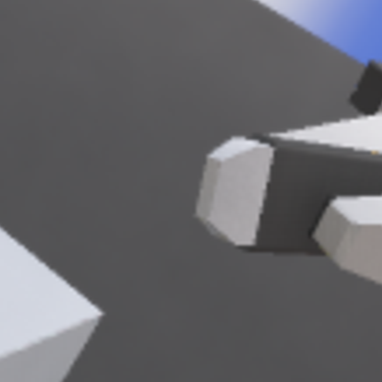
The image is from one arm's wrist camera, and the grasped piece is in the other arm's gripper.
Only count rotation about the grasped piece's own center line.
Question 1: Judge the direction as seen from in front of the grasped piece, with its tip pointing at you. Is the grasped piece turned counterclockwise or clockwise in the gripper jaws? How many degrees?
counterclockwise, 19°
